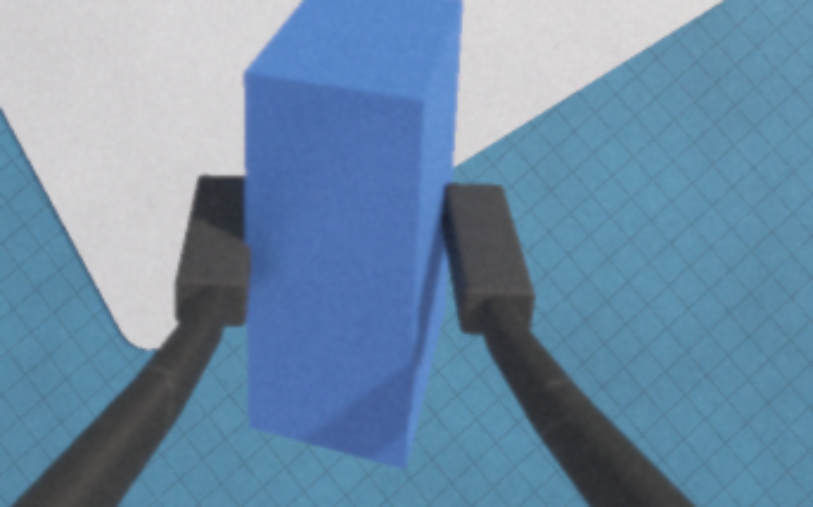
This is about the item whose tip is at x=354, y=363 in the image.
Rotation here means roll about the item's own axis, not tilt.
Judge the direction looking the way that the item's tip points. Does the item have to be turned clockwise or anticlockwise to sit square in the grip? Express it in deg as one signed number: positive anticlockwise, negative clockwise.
16.4

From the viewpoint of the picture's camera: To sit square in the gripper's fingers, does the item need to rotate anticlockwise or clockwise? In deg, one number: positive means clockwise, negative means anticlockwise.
-16.4

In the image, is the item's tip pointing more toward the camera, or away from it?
away
